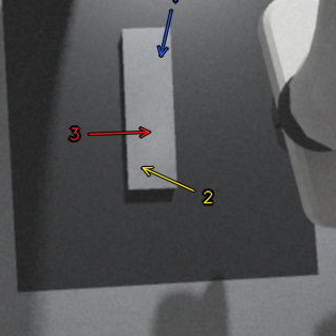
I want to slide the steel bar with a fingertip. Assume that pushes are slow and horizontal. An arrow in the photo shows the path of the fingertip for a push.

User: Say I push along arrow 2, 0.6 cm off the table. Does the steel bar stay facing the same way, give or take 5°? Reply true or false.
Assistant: false
